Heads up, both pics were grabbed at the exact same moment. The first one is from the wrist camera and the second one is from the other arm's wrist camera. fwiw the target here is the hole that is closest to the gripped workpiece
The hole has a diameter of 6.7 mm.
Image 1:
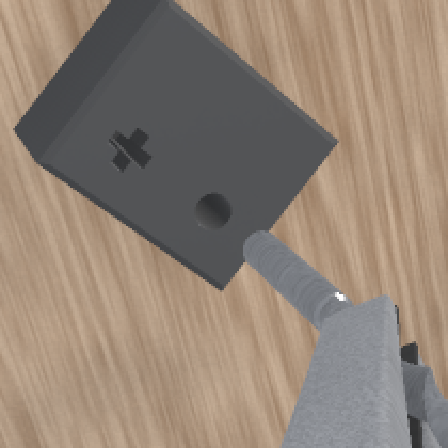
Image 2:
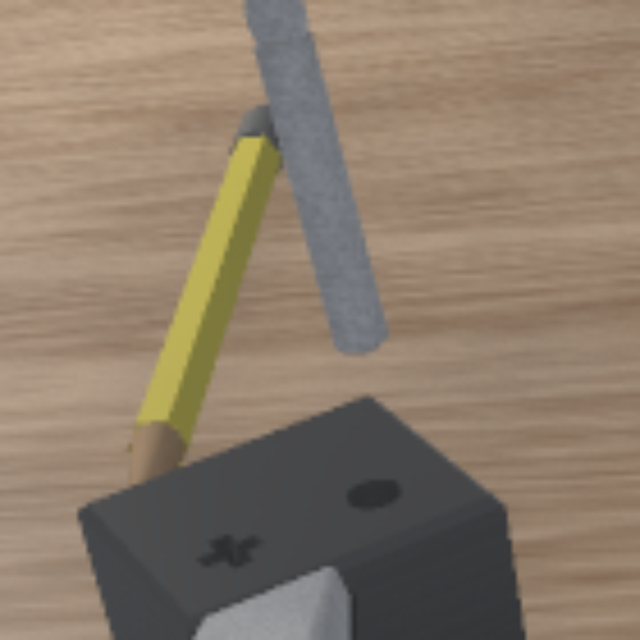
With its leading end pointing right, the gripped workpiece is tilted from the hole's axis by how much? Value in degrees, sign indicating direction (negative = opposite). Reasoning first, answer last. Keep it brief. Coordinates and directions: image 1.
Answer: Leading end at (260, 248)
50 mm back along its center line: (375, 351)
If it were straight, that would be at (386, 370)
The difference has a component of 10.8 px left
At about 7.15 px/mm, that's 10.8 / 7.15 = 1.5 mm
Its back end leans asin(1.5 / 50) = 2° that way, so its leading end points right
So: 2
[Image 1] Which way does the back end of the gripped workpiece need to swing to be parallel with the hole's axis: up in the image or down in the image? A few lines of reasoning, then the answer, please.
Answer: Leading end at (260, 248)
50 mm back along its center line: (375, 351)
If it were straight, that would be at (386, 370)
The difference has a component of 20.5 px up in the image
At about 6.92 px/mm, that's 20.5 / 6.92 = 3.0 mm
Its back end leans asin(3.0 / 50) = 3° that way, so its leading end points down in the image
So: down
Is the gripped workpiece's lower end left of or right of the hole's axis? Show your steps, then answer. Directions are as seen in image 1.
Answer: Leading end at (260, 248), hole at (213, 211)
Gap along the axis ≈ 18.0 mm
Pushed straight in, it lands at (226, 215)
Its miss has a component of 12.9 px right
Scale that way ≈ 5.55 px/mm
Offset = 12.9 / 5.55 = 2.3 mm
So: right
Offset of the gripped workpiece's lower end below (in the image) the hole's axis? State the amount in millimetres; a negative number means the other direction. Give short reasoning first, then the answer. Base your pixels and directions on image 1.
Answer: Leading end at (260, 248), hole at (213, 211)
Gap along the axis ≈ 18.0 mm
Pushed straight in, it lands at (226, 215)
Its miss has a component of 5.6 px down in the image
Scale that way ≈ 5.46 px/mm
Offset = 5.6 / 5.46 = 1.0 mm
So: 1.0
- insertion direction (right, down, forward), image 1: [-0.42, -0.40, 0.82]
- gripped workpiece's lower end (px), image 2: (362, 343)
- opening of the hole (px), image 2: (374, 494)
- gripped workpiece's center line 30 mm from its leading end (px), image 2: (294, 86)
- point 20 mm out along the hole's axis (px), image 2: (343, 337)
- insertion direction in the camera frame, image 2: [0.15, 0.76, 0.63]
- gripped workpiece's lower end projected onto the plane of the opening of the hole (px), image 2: (389, 484)
